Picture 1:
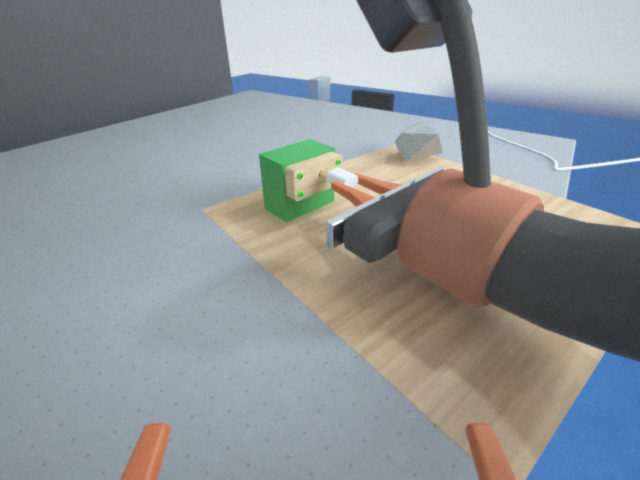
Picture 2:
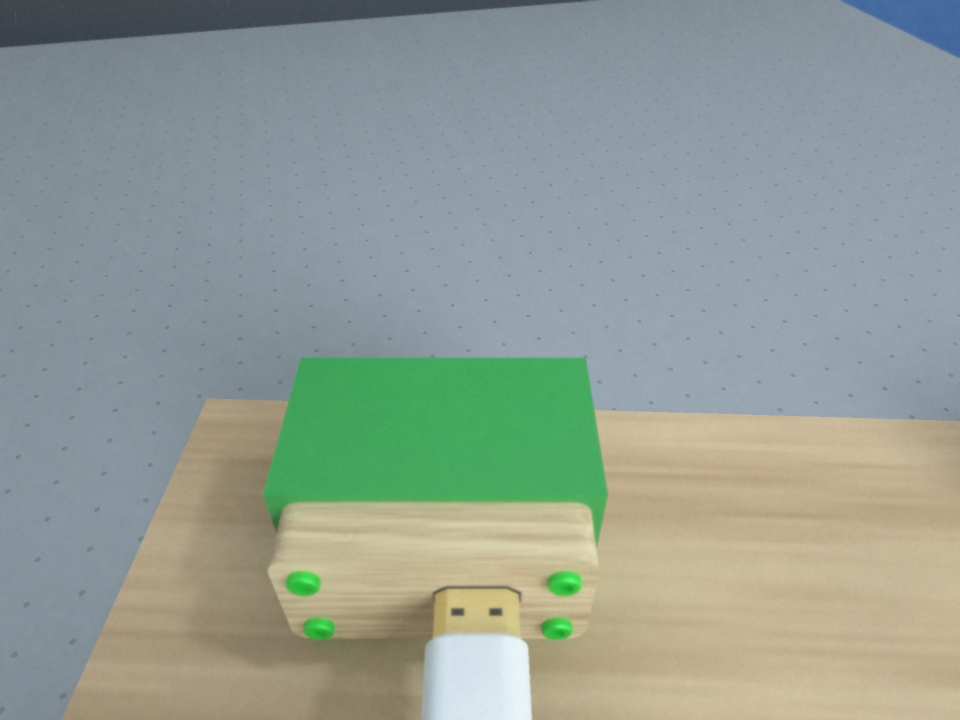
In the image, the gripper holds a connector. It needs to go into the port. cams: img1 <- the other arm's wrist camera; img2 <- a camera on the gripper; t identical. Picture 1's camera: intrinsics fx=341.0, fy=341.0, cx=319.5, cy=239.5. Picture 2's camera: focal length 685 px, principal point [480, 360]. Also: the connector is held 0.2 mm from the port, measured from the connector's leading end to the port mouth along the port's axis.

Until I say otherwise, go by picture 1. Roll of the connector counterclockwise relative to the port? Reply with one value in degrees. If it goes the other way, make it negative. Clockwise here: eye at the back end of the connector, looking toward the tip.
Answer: 0
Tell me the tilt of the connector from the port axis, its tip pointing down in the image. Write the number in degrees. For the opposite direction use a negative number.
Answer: 0
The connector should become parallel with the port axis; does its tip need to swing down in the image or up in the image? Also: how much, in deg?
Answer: 0°
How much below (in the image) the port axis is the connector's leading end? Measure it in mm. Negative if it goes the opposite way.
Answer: -0.2
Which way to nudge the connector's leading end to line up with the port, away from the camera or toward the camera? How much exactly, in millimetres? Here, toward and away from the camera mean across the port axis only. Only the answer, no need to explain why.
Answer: Away, 0.2 mm
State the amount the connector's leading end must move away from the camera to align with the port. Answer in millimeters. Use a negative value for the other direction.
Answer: 0.2
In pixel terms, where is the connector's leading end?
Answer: [325, 171]
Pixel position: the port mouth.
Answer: [325, 171]
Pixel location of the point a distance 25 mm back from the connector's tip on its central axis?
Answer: [346, 181]
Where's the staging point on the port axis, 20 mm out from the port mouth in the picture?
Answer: [342, 179]
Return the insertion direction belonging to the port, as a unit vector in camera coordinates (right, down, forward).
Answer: [-0.67, -0.42, 0.61]
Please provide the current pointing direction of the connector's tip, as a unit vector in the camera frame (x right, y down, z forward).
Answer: [-0.67, -0.43, 0.61]
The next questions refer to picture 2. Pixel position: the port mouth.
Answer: [477, 593]
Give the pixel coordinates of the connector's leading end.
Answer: [476, 594]
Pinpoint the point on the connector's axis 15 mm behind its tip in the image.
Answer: [476, 686]
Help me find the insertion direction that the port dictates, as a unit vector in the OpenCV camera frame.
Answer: [0.00, -0.69, 0.73]
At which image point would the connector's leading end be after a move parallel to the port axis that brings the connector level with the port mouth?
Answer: [476, 593]
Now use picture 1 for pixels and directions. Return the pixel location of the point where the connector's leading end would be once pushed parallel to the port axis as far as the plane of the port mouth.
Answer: [325, 171]
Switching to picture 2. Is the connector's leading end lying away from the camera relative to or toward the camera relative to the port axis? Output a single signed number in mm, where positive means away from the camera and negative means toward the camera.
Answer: -0.2
